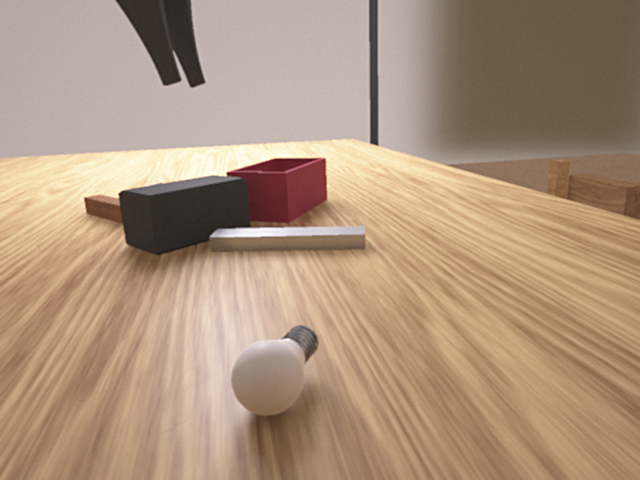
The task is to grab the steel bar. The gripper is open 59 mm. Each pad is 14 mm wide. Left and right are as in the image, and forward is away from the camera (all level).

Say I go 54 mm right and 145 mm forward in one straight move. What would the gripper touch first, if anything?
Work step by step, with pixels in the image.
Path of the gripper's tip: [186, 84] to [268, 86]
Height above the table: 148 mm to 148 mm
Nothing is in the way.
Answer: Nothing
